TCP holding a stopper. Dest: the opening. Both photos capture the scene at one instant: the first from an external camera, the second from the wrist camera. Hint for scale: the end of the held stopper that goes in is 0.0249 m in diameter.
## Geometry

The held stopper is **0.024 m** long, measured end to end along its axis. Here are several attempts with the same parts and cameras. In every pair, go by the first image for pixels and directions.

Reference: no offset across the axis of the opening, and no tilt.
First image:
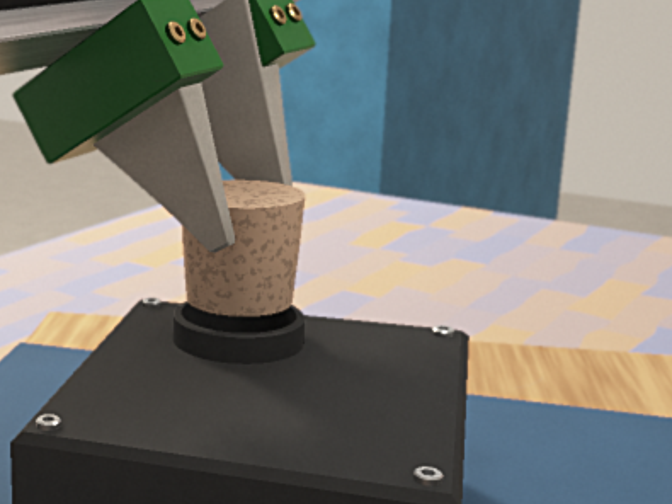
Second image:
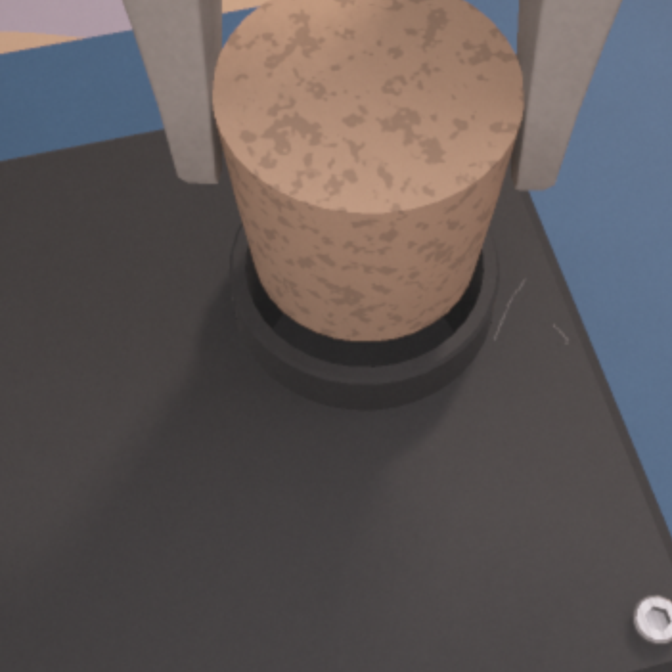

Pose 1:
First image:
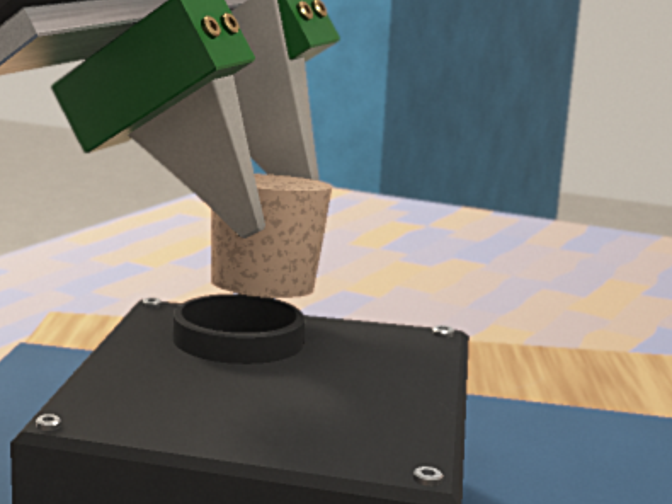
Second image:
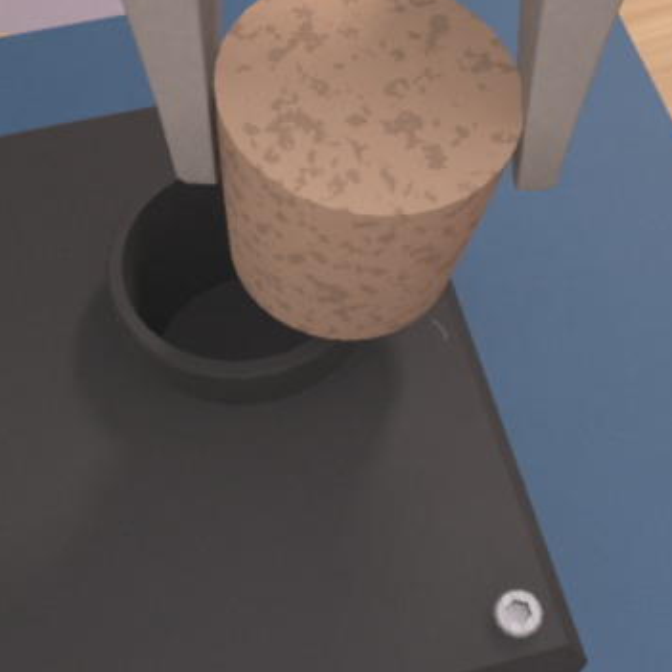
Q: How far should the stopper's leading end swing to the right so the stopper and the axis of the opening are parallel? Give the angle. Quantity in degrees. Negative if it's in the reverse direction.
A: 3
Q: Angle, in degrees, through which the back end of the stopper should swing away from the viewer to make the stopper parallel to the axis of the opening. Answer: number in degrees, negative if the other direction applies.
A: -5
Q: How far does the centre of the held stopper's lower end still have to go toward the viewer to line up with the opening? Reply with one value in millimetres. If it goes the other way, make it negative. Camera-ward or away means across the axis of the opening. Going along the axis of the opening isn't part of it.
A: 9.5
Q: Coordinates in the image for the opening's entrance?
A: (238, 313)

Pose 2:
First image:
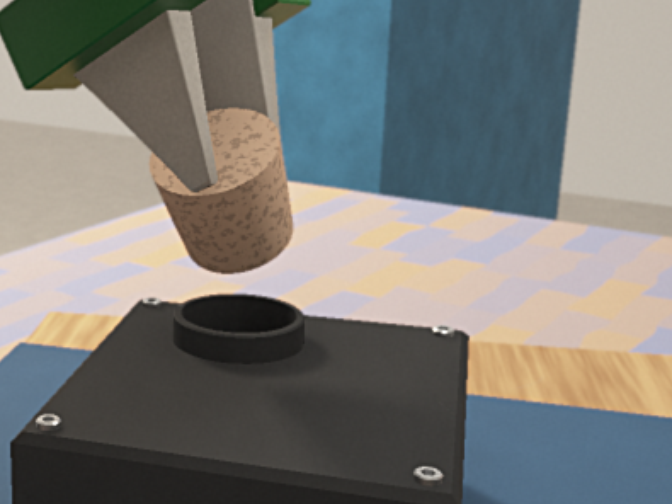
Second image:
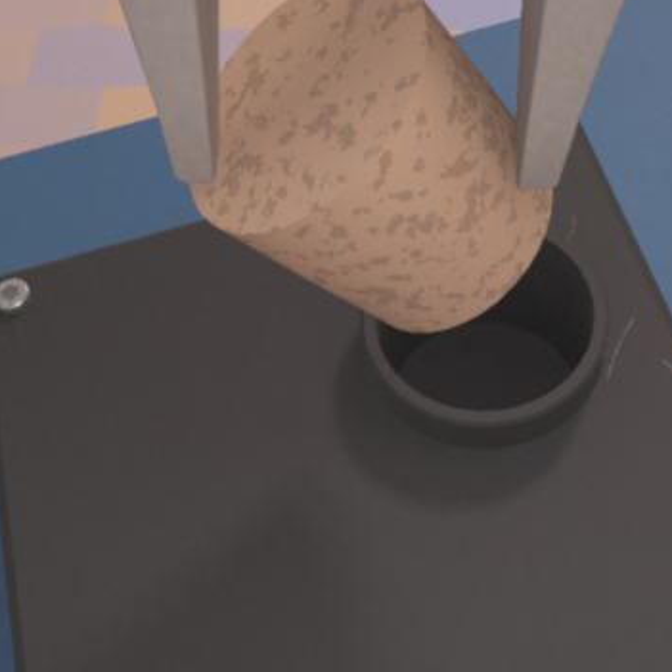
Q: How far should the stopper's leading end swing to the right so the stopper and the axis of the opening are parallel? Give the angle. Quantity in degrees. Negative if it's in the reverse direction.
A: -14
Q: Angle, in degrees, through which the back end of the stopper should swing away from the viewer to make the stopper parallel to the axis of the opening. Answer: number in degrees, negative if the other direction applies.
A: 28
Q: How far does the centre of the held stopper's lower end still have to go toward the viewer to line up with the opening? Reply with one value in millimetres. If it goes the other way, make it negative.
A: -3.3
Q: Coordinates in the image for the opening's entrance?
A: (238, 313)

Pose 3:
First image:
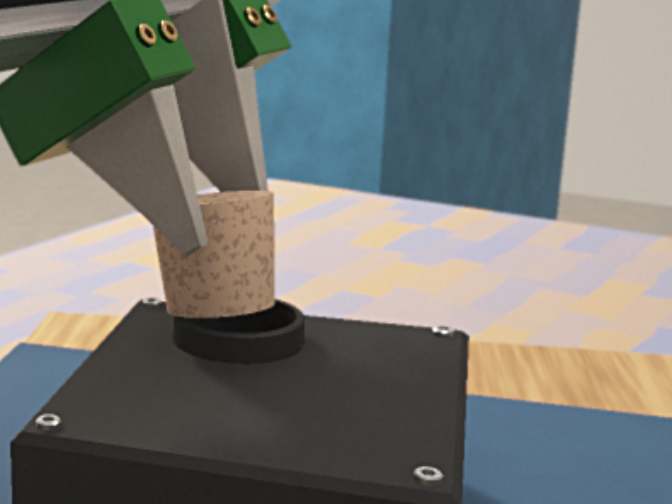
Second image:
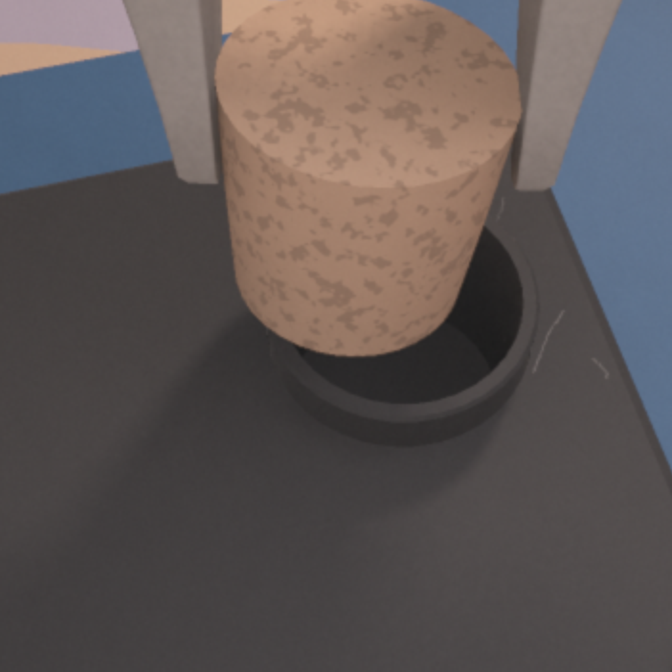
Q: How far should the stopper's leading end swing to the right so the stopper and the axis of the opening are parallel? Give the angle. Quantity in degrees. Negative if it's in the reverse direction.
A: -6
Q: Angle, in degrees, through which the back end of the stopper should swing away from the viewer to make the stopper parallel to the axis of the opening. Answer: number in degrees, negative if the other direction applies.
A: -8
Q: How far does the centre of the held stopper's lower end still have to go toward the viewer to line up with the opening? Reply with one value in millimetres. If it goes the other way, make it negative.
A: -4.3
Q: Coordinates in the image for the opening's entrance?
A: (238, 313)

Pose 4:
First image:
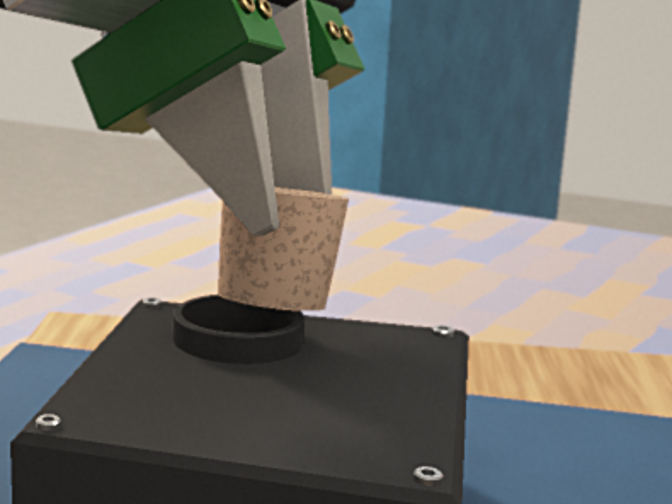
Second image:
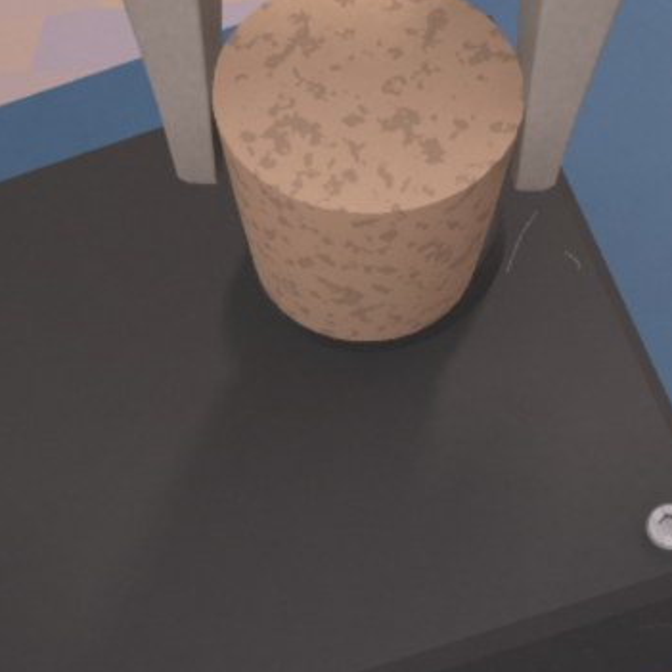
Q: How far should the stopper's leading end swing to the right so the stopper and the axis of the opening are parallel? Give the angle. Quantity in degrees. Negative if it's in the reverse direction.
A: 5
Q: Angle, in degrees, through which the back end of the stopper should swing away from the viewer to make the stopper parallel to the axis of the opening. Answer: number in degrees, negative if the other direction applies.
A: -10
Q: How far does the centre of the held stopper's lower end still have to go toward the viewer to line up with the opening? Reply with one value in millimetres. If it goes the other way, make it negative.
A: -2.8
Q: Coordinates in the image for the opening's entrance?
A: (238, 313)

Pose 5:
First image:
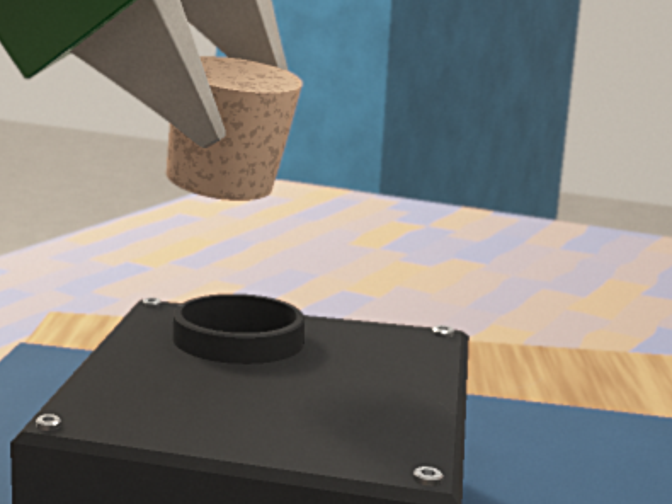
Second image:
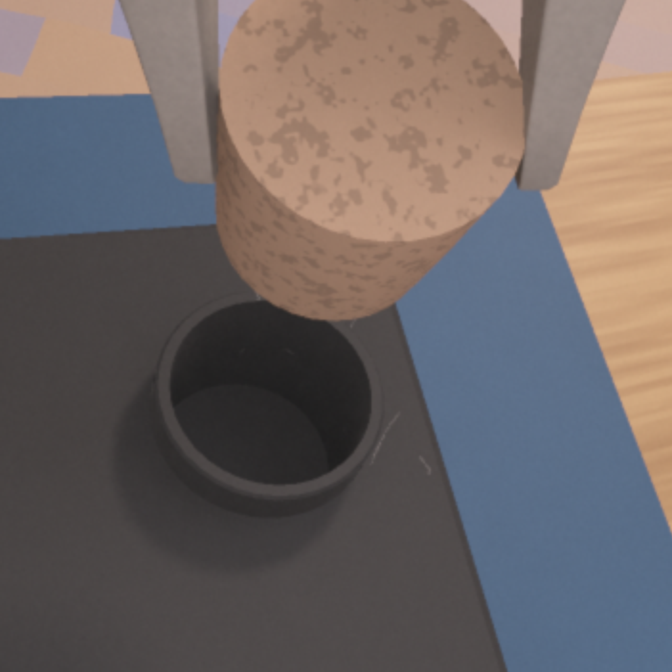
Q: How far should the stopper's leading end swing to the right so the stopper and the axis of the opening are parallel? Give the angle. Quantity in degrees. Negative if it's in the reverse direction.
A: 8
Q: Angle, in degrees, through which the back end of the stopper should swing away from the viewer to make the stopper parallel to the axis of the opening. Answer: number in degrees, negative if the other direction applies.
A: 7
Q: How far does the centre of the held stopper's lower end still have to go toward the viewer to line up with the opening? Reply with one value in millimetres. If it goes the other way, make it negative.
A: 2.3
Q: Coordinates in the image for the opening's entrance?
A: (238, 313)
